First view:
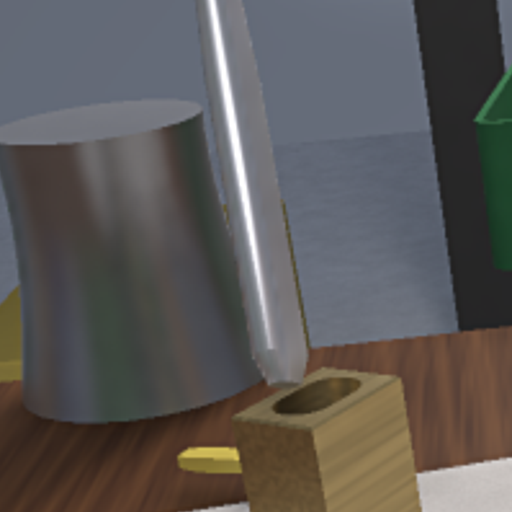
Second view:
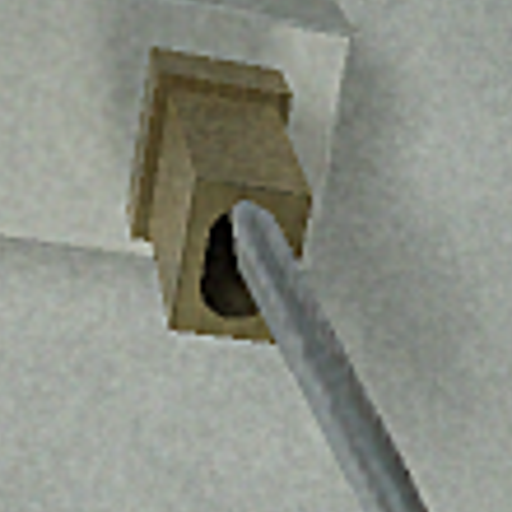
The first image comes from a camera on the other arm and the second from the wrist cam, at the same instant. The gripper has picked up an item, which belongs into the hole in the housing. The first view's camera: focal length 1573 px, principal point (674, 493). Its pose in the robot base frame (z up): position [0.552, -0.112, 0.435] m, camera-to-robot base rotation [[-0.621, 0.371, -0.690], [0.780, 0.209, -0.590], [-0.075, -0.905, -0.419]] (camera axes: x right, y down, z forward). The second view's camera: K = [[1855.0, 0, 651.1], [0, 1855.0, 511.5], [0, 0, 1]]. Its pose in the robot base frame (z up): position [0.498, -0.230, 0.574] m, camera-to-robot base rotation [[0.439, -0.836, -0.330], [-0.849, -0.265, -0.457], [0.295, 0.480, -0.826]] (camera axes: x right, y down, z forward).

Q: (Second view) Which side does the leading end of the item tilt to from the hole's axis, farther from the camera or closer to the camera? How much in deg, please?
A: Closer, 29°
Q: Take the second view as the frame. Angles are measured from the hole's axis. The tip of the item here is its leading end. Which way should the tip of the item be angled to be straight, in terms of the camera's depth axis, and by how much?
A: Away from the camera, 29°
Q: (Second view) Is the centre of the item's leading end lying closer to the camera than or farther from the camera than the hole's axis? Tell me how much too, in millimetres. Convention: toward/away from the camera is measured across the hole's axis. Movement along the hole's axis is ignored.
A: Closer, 7.0 mm
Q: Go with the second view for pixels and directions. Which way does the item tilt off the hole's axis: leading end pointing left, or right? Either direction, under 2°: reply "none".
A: Left
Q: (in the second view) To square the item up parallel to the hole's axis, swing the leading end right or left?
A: Right
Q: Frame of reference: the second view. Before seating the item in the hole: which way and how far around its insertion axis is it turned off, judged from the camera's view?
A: counterclockwise 21°
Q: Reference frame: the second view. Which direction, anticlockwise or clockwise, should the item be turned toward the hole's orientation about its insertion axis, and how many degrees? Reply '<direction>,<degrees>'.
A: clockwise,21
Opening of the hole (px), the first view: (317, 395)
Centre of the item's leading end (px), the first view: (285, 385)
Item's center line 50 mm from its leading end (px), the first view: (223, 26)
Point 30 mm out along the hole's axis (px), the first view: (278, 181)
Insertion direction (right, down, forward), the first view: [0.07, 0.90, 0.42]
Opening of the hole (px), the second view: (240, 264)
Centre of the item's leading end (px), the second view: (244, 220)
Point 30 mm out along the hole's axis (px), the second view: (272, 367)
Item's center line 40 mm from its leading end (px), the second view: (379, 480)
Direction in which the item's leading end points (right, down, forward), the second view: [-0.46, -0.77, 0.44]
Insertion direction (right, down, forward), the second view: [-0.30, -0.48, 0.83]
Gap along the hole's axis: 4.4 mm
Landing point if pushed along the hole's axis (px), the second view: (240, 207)
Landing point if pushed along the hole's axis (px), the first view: (291, 415)
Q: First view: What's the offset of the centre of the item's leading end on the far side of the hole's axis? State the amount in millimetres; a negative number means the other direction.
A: -6.2
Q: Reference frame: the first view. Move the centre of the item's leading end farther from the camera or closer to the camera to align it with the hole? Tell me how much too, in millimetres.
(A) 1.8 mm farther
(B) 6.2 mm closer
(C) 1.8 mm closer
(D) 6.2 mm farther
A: D
